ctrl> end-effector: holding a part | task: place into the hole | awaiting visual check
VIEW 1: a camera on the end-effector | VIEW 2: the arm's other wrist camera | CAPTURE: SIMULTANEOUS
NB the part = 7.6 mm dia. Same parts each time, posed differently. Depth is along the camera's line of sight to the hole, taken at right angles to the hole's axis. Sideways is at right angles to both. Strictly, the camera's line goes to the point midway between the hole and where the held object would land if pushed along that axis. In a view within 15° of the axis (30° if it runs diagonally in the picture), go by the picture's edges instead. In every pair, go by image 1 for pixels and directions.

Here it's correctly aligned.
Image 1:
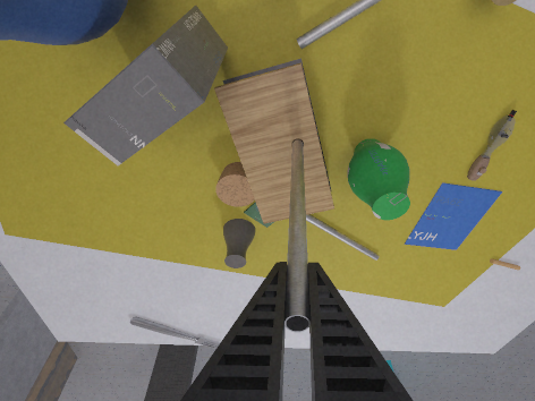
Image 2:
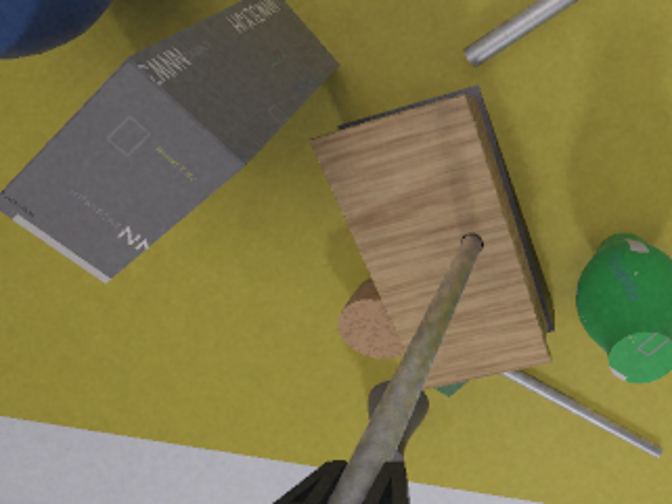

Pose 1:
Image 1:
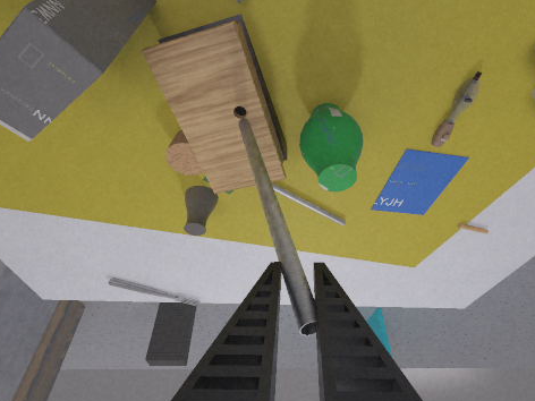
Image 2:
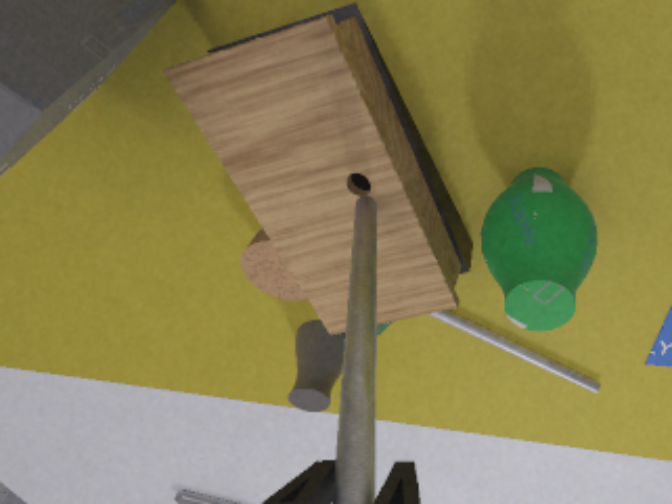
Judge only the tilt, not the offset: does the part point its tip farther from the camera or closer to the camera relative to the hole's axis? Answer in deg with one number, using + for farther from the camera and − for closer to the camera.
6.6
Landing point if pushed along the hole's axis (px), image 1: (244, 121)
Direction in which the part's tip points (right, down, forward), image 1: [-0.25, -0.58, 0.77]
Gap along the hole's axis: 3 mm

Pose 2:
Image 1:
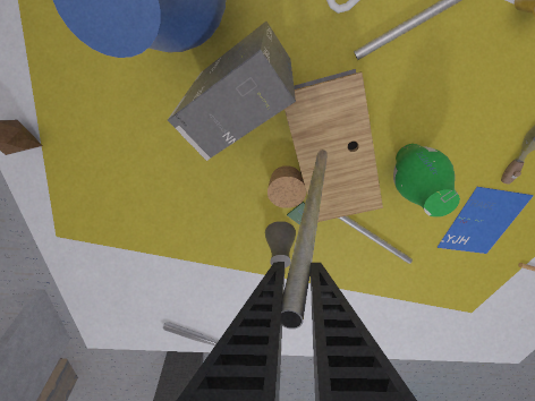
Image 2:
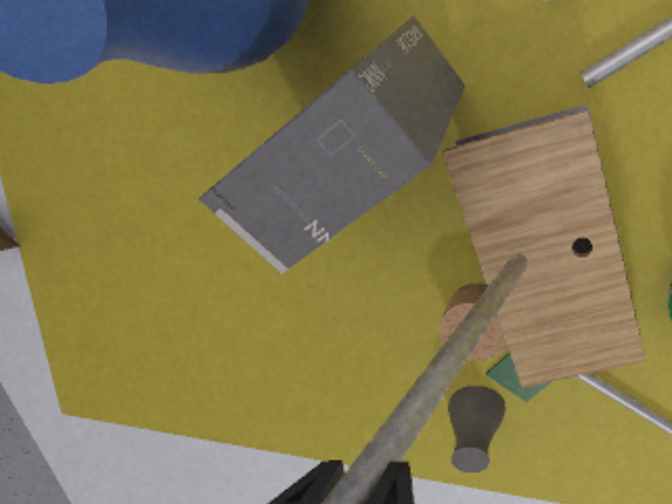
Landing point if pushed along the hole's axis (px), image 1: (320, 147)
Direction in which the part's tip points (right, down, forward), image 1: [0.15, -0.43, 0.89]
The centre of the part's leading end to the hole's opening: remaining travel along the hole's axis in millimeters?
Hard to tell at this size: probably 0 to 26 mm. A closer look would settle it.

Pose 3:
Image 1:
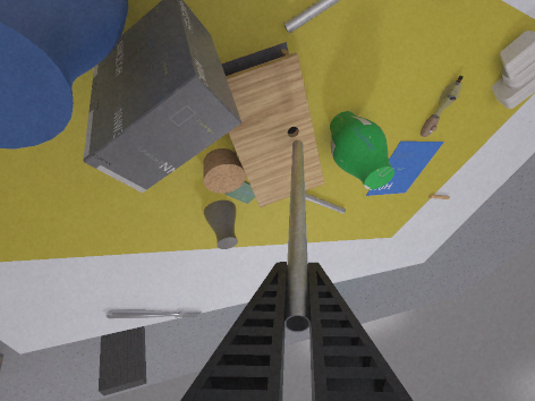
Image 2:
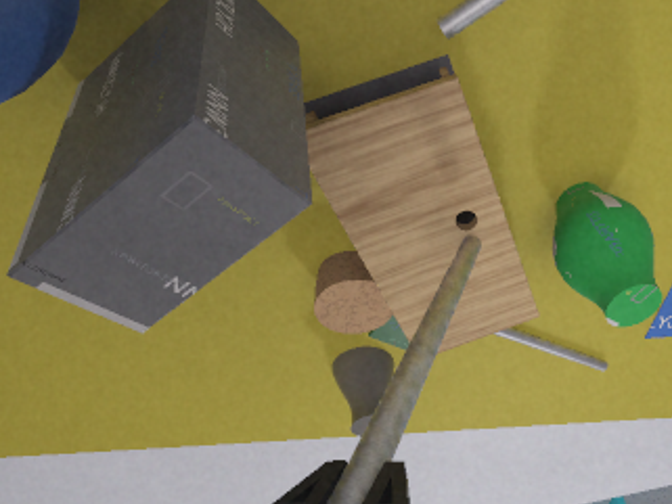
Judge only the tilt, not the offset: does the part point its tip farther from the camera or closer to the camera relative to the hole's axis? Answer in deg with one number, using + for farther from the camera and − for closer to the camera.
17.6
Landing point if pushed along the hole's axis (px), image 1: (293, 136)
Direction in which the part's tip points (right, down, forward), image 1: [0.02, -0.49, 0.87]
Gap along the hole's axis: 12 mm

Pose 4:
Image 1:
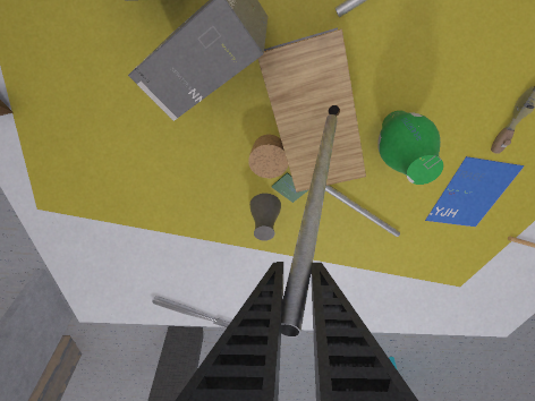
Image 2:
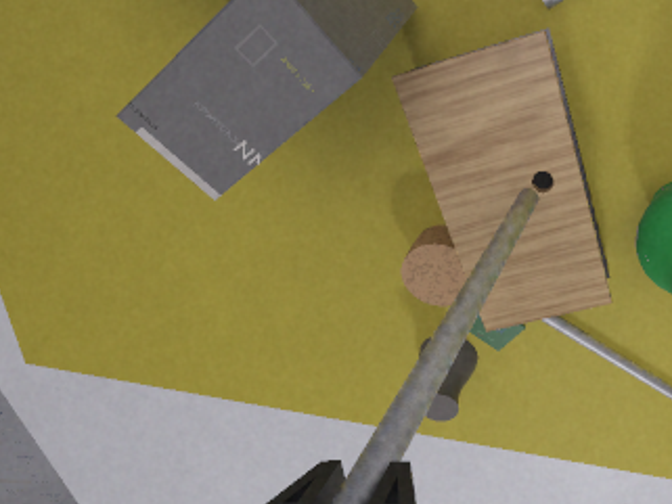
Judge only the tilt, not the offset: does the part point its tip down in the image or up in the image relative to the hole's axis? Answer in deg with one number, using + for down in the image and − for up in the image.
-8.5
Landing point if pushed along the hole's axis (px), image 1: (328, 110)
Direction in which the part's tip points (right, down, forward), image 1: [0.18, -0.60, 0.78]
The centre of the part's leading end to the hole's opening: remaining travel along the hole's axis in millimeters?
Hard to tell at this size: probably 4 to 30 mm. A closer look would settle it.

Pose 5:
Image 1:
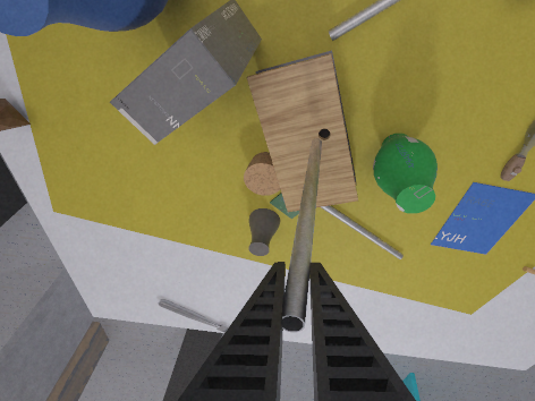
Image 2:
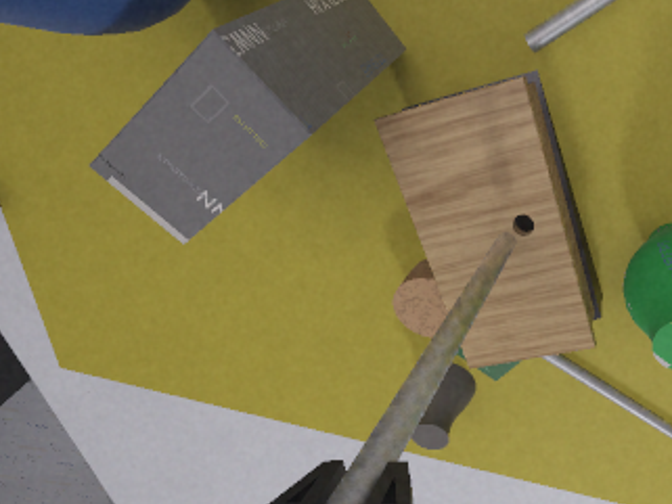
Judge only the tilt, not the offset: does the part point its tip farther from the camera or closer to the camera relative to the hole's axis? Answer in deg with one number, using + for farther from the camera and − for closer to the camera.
-1.0
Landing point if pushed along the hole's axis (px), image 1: (317, 139)
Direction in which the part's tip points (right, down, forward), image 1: [0.12, -0.49, 0.86]
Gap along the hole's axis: 10 mm
